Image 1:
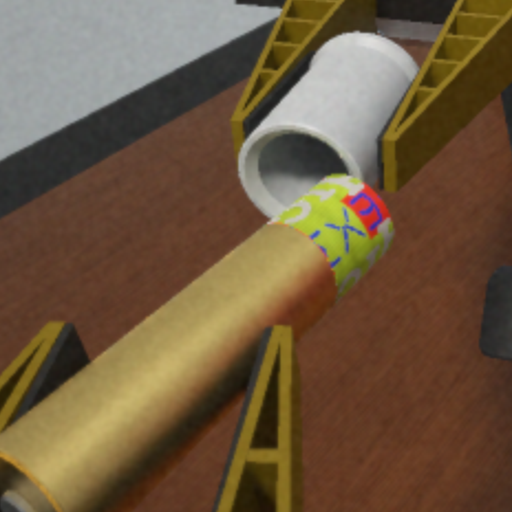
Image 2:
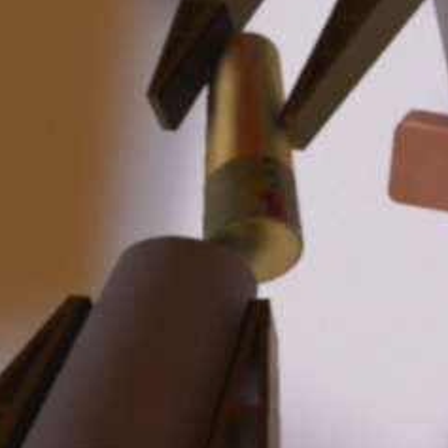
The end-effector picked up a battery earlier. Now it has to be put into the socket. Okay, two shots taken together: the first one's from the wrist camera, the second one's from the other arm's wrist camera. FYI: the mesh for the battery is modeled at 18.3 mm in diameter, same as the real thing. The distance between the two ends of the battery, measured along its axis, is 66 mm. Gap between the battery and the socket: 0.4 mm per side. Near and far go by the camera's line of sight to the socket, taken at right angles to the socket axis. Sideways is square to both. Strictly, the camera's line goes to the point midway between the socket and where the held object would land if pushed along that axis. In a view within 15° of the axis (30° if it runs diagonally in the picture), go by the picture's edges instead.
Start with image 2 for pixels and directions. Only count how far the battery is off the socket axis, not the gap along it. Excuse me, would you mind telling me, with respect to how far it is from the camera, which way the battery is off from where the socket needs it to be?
Too near the camera
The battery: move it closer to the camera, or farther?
Farther
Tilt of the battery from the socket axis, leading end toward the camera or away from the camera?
Toward
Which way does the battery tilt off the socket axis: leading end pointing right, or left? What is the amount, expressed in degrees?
Right, 15°
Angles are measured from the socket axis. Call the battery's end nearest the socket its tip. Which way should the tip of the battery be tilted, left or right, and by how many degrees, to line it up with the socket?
Left, 15 degrees
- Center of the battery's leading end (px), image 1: x=354, y=215
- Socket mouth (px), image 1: x=299, y=180
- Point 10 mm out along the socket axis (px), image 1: x=277, y=212
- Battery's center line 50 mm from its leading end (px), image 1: x=132, y=415
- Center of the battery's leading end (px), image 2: x=254, y=254
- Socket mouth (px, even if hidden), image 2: x=188, y=280
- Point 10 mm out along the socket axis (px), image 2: x=205, y=237
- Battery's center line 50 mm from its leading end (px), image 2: x=246, y=93
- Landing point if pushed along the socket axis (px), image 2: x=250, y=267
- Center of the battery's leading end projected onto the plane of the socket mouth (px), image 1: x=359, y=206
